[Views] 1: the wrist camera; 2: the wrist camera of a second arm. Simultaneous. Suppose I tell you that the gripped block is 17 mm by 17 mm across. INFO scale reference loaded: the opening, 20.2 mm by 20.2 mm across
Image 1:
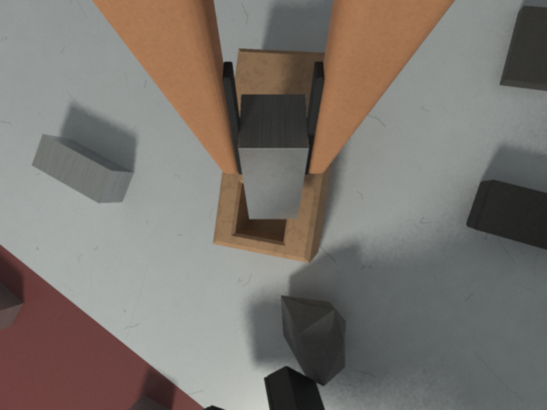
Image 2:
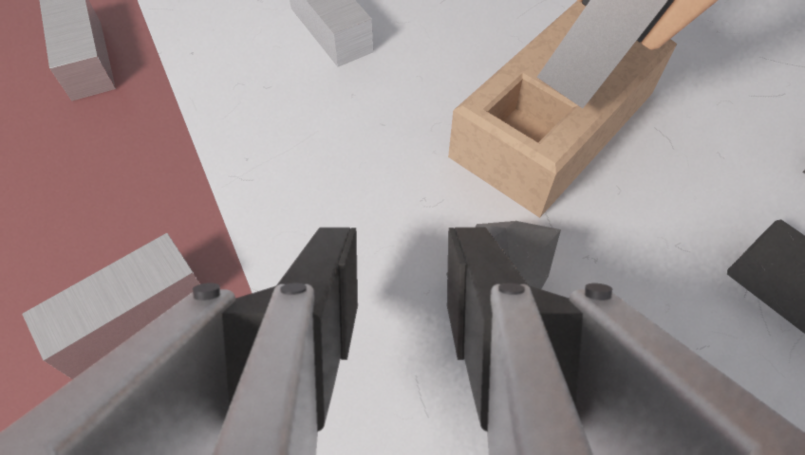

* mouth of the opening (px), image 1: [261, 212]
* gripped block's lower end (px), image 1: [273, 197]
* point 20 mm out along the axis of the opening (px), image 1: [244, 215]
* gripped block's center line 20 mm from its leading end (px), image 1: [273, 168]
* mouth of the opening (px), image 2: [530, 106]
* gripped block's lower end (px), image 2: [564, 85]
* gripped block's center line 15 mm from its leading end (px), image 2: [593, 45]
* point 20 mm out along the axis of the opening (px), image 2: [543, 59]
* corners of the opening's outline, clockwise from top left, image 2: [487, 108], [523, 76], [573, 104], [539, 140]
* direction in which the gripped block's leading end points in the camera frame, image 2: [-0.44, 0.67, 0.59]
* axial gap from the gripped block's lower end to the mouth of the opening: 0.0083 m
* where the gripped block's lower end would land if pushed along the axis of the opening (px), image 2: [558, 104]
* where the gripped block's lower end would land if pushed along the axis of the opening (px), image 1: [279, 197]
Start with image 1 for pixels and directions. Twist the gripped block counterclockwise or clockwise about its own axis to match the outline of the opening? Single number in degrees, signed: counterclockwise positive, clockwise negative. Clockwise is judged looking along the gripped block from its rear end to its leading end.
-12
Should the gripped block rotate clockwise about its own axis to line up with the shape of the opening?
yes
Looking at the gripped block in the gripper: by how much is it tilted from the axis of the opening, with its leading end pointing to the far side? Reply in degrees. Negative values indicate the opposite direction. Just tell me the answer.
18
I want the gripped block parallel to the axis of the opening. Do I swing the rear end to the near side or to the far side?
far side
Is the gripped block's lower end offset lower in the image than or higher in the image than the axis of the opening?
higher
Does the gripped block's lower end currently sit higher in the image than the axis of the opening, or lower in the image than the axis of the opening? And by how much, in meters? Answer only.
0.0050 m higher
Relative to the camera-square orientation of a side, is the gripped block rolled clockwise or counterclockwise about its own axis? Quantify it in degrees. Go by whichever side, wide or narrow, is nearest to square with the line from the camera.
0 degrees
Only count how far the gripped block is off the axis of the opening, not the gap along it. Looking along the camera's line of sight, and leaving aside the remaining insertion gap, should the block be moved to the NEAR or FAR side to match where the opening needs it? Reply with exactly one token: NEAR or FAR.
FAR
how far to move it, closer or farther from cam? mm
farther, 7.7 mm
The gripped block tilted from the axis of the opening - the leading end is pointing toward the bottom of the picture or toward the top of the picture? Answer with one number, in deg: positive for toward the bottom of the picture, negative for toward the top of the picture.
25
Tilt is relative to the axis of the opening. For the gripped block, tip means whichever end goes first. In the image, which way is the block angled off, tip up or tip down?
Tip down
